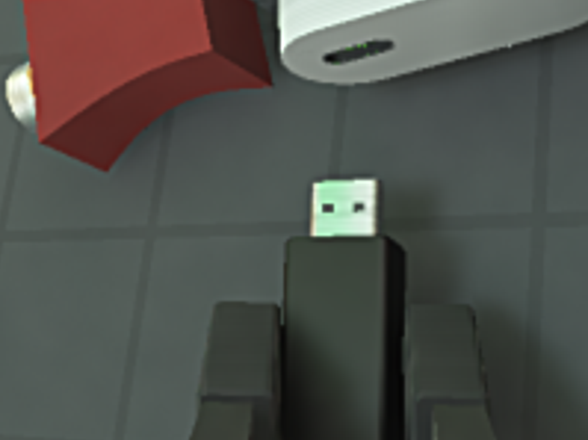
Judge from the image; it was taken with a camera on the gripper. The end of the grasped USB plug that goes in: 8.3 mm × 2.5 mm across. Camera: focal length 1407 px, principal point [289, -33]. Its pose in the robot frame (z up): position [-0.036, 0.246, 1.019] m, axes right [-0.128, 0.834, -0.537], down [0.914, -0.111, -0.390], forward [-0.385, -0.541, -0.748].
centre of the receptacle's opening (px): [358, 51]
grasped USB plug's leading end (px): [347, 181]
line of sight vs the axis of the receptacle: 65°
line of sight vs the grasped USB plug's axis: 76°
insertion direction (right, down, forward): [-0.02, -0.88, 0.48]
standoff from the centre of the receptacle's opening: 14.5 mm
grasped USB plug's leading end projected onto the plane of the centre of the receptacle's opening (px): [342, 67]
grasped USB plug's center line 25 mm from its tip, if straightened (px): [357, 404]
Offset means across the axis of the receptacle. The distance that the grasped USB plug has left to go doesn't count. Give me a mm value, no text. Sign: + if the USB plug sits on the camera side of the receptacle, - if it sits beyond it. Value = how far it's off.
-4.3
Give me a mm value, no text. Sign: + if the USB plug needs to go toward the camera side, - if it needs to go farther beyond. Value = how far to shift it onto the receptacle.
4.3
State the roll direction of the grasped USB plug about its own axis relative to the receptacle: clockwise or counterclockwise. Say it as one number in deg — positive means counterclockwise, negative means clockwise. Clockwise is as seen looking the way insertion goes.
-13
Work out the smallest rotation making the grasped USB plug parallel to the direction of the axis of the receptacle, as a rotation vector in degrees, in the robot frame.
[1, -3, 6]
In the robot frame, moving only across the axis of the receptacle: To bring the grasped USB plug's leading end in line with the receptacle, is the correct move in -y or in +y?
+y
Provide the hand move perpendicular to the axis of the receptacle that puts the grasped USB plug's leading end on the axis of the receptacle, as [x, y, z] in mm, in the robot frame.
[-0.7, 3.8, 2.8]
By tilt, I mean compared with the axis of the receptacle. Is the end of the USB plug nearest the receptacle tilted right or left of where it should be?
right
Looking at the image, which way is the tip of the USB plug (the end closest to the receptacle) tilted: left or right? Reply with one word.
right
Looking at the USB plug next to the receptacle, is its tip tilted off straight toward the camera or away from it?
Its tip is tilted off toward the camera.
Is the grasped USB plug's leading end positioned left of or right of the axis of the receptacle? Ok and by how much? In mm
left, 2.0 mm
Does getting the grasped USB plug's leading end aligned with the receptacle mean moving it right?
yes
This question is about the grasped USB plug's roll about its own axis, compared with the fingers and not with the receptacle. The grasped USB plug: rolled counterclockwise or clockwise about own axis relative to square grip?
counterclockwise
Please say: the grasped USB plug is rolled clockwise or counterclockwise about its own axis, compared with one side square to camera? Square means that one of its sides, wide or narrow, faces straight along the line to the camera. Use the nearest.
counterclockwise
